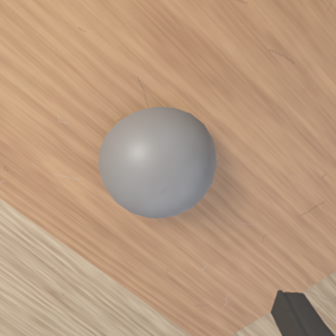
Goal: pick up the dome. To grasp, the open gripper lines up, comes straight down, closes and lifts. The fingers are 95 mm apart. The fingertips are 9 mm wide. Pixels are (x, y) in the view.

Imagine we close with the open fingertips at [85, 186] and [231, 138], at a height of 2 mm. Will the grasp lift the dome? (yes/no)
yes
